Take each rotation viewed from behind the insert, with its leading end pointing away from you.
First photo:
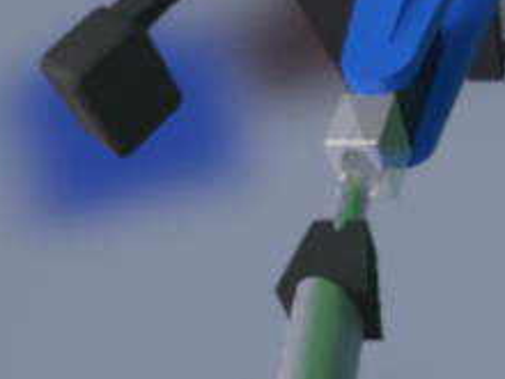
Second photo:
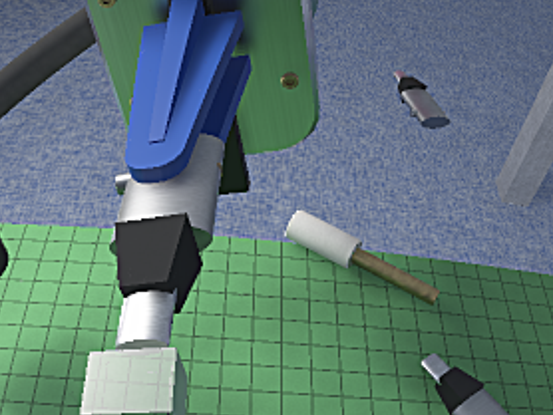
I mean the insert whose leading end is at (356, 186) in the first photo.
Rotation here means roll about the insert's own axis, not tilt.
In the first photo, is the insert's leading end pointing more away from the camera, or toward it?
Away

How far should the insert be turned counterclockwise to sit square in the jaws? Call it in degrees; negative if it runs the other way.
0
